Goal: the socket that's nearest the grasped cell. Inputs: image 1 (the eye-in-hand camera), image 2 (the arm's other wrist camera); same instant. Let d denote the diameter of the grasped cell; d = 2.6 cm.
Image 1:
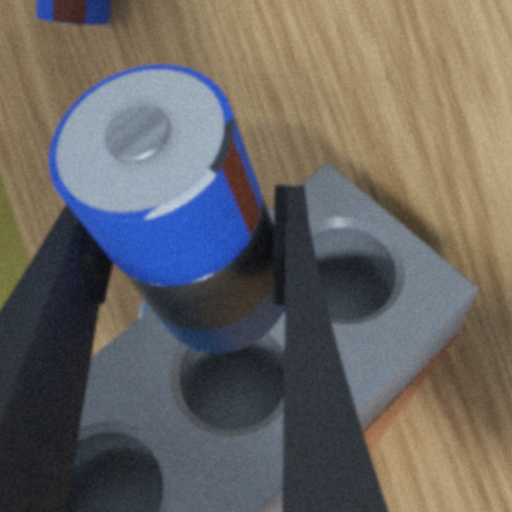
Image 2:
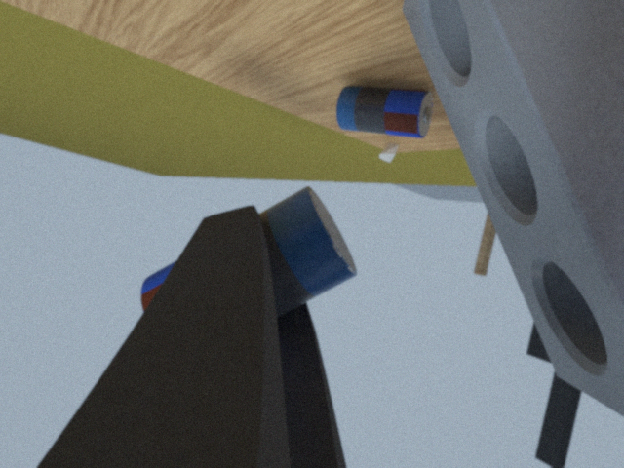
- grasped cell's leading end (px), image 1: (224, 287)
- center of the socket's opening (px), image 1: (233, 371)
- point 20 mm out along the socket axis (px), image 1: (227, 341)
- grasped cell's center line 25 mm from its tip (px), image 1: (188, 224)
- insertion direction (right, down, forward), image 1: [0.01, 0.55, 0.84]
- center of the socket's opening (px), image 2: (503, 169)
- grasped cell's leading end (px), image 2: (333, 229)
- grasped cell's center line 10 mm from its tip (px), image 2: (299, 248)
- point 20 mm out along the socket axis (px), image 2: (427, 199)
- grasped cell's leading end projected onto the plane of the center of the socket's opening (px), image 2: (500, 162)
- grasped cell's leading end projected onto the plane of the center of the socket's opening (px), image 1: (238, 365)

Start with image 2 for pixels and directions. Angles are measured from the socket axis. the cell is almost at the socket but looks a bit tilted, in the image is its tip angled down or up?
its tip is angled up.

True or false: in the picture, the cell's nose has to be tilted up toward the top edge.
False

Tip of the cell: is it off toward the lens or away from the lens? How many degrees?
Toward the lens, 6°

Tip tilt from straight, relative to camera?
6° toward the camera.

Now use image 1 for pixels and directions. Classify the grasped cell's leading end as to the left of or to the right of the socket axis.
right

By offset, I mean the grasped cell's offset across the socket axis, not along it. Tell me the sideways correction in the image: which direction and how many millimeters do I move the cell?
Left, 1.5 mm
